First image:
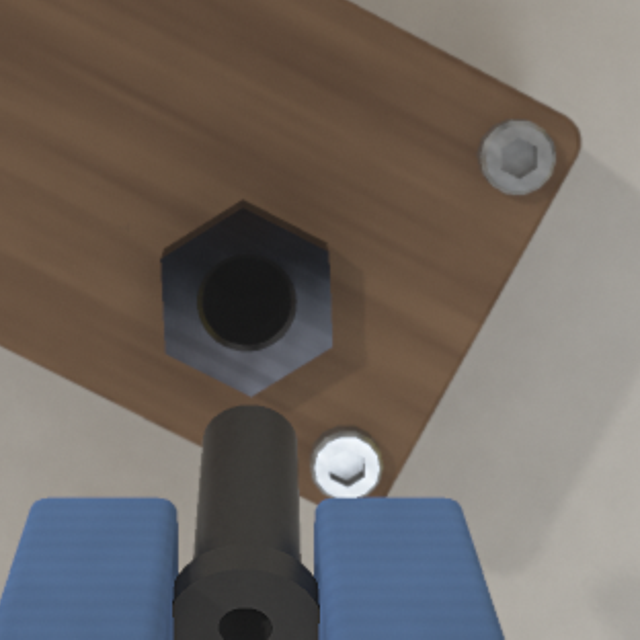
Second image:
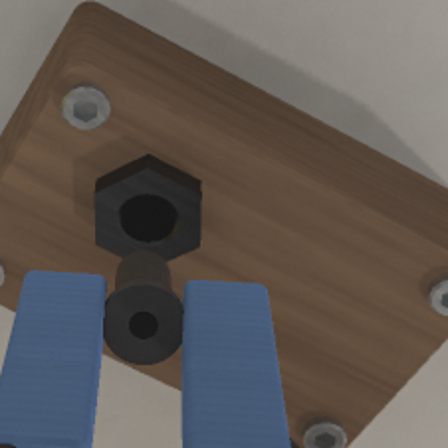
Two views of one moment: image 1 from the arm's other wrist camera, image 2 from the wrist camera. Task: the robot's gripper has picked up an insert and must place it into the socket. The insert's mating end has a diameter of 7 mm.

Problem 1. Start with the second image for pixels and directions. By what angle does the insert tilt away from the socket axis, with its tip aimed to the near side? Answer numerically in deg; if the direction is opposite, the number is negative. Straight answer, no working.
-18

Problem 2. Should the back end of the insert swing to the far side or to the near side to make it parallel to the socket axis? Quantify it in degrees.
Far side, 18°

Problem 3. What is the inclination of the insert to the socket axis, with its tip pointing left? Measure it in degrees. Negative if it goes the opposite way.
1

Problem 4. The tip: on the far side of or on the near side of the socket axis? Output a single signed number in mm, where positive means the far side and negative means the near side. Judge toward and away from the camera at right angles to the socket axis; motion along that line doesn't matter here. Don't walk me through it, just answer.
-5.1

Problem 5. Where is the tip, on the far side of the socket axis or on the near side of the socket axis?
Near side
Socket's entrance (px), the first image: (246, 303)
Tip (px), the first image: (249, 443)
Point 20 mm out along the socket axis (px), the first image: (247, 371)
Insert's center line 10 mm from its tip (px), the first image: (247, 541)
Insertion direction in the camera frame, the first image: [0.00, -0.13, 0.99]
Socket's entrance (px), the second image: (147, 220)
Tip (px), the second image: (143, 277)
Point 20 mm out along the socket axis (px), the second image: (143, 304)
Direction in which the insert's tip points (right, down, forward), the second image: [0.06, -0.18, 0.98]
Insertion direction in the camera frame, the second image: [0.09, -0.47, 0.88]
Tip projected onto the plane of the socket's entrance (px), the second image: (147, 190)
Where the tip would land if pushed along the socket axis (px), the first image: (249, 357)

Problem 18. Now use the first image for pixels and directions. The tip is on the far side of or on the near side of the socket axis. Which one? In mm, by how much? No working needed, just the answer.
Far side, 5.1 mm

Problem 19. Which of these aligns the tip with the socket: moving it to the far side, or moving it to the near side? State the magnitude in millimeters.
Near side, 5.1 mm

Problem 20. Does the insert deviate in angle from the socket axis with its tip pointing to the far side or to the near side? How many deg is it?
Near side, 18°

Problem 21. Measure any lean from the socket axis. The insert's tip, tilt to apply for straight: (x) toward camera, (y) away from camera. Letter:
y

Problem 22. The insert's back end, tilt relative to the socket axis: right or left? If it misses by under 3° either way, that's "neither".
neither
